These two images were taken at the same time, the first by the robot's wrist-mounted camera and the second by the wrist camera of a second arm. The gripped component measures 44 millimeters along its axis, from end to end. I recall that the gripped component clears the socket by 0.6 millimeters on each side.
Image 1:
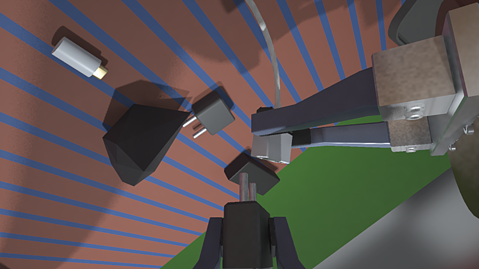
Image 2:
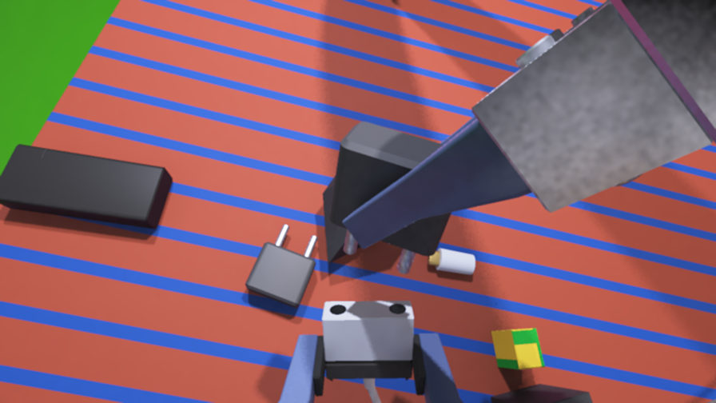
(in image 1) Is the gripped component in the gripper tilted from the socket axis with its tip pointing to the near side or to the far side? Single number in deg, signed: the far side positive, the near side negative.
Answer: 18

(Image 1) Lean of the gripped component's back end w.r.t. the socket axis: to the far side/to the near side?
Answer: Near side

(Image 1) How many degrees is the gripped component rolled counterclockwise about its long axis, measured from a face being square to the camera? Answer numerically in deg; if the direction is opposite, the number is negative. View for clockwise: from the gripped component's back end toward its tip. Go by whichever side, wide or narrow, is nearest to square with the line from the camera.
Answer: 14

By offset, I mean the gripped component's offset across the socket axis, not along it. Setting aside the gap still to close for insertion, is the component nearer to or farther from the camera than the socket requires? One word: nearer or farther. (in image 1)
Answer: farther

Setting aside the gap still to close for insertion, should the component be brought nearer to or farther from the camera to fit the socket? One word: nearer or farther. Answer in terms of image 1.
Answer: nearer

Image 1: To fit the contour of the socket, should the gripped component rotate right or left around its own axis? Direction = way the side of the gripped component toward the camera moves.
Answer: Left

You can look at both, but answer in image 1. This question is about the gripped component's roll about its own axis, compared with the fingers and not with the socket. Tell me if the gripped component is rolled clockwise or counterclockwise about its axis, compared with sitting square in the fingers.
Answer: Counterclockwise

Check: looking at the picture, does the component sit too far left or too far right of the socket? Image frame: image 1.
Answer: Too far left

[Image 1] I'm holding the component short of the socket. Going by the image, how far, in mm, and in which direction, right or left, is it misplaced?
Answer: 11.0 mm, left
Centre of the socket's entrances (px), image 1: (271, 160)
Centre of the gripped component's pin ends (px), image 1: (248, 178)
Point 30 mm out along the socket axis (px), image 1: (264, 218)
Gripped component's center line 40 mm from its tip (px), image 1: (249, 262)
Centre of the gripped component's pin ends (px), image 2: (375, 260)
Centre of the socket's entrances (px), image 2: (367, 309)
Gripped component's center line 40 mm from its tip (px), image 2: (403, 158)
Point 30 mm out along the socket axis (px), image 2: (366, 222)
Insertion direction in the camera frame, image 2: [0.03, 0.94, 0.34]
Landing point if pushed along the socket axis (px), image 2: (376, 289)
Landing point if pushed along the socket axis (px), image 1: (250, 157)

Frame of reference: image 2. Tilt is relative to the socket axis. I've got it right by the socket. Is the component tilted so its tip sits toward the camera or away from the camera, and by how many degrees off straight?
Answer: Tip away from the camera, 17°

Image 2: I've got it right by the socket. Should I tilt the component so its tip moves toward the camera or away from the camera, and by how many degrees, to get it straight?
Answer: Tip toward the camera, 17°

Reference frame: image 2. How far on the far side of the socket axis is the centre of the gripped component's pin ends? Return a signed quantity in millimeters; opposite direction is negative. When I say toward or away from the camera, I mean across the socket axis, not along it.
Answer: 11.0

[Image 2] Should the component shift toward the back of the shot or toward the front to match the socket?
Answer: Toward the front
